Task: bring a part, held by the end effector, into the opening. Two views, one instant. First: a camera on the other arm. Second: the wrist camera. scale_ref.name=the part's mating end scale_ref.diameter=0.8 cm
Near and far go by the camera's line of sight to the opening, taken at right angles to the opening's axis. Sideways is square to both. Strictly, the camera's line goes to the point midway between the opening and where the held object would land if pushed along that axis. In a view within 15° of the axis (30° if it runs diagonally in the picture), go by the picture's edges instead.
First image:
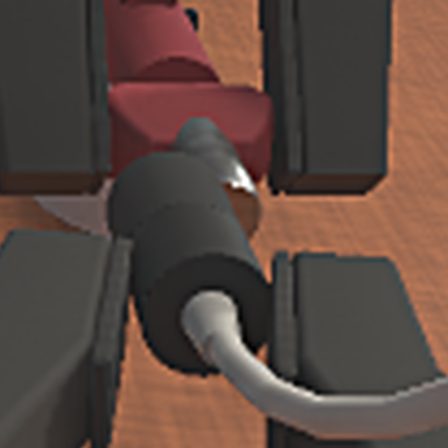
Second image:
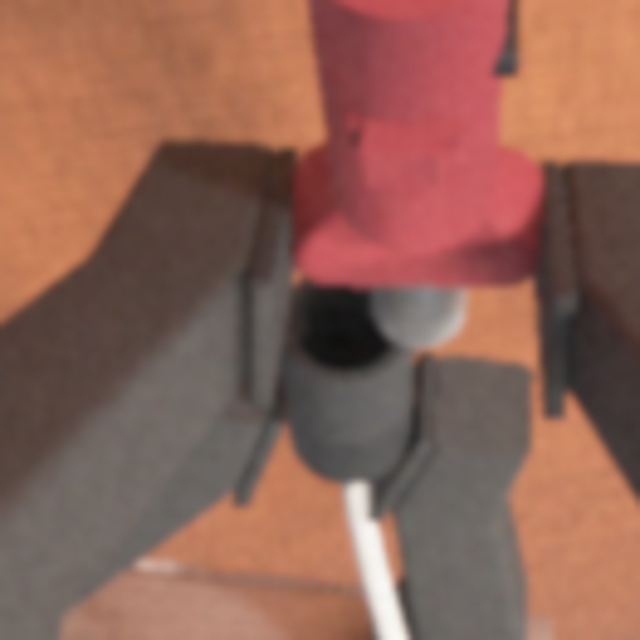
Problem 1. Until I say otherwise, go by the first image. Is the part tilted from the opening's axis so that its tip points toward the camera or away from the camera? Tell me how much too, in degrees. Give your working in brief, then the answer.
Tip at [224, 217]
50 mm back along its center line: [137, 25]
If it were straight, that would be at [149, 59]
The difference has a component of 37.2 px toward the camera
At about 7.86 px/mm, that's 37.2 / 7.86 = 4.7 mm
Its tail end leans asin(4.7 / 50) = 5° that way, so its tip points away from the camera
=> Away, 5 deg
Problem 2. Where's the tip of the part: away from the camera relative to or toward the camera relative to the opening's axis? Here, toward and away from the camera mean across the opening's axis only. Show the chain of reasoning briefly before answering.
The first image: tip at [224, 217], opening at [165, 207]
The second image: tip at [420, 305], opening at [346, 323]
Let g be the gap along the axis, d the offset away from the first image's camera, and s the offset to the right in the first image
s ≈ 4.9 mm
In the first image it looks -3.1 mm out along the axis: 0.41 g - 0.91 d + 0.03 s = -3.1
In the second image it looks 1.4 mm out along the axis: 0.42 g + 0.78 d - 0.46 s = 1.4
Solving: g = 1.1 mm, d = 4.1 mm
=> Away
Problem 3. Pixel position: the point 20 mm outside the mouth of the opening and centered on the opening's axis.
[136, 134]
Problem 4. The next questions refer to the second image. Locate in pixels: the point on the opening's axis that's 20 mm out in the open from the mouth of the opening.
[343, 211]
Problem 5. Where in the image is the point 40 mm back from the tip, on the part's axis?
[410, 89]
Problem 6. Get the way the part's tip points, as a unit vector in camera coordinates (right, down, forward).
[0.00, 0.35, 0.94]
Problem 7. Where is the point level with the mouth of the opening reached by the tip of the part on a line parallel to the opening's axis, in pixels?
[420, 310]
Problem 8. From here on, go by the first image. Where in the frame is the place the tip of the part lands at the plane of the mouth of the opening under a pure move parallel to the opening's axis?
[226, 221]
